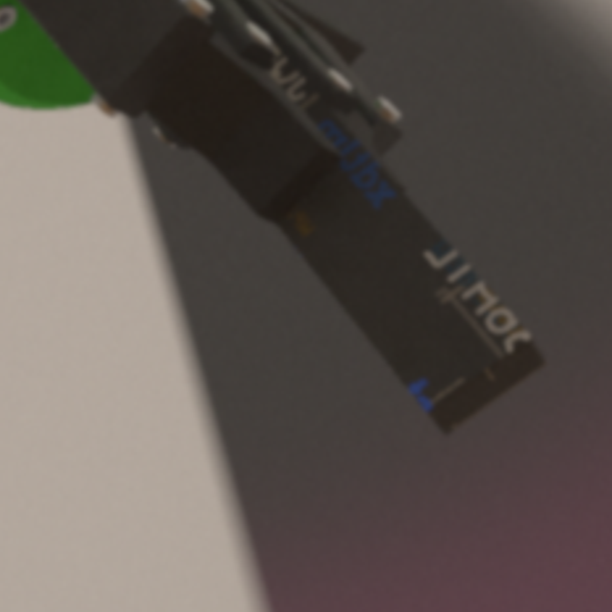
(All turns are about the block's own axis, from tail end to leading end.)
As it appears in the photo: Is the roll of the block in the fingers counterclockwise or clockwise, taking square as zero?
Clockwise
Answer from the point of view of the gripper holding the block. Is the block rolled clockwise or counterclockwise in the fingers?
Counterclockwise
